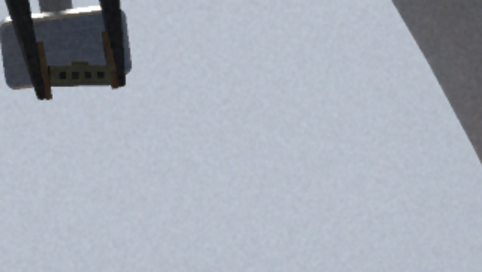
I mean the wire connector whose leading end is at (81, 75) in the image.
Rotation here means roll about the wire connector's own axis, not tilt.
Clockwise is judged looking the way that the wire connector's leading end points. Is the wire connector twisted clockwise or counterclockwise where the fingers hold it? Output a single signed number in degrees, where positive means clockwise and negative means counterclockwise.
-8.4
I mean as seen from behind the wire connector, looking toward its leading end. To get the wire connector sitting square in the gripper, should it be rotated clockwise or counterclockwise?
Clockwise
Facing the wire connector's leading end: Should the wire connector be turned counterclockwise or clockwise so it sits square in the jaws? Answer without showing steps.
Counterclockwise
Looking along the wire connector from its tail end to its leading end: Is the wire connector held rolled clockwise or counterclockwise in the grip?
Counterclockwise
